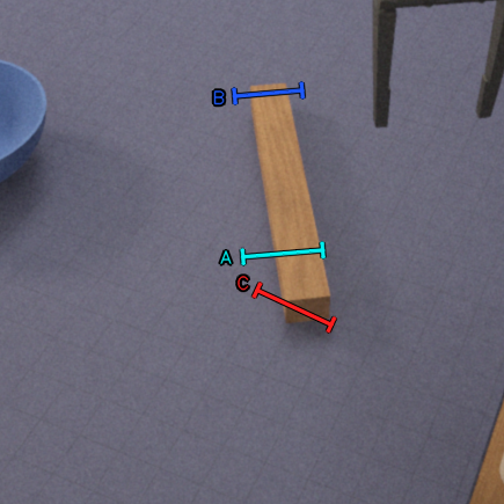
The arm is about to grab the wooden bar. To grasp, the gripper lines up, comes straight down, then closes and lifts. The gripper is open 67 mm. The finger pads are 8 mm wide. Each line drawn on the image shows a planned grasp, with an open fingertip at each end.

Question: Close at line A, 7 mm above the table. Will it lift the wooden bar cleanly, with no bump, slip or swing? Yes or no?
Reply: Yes
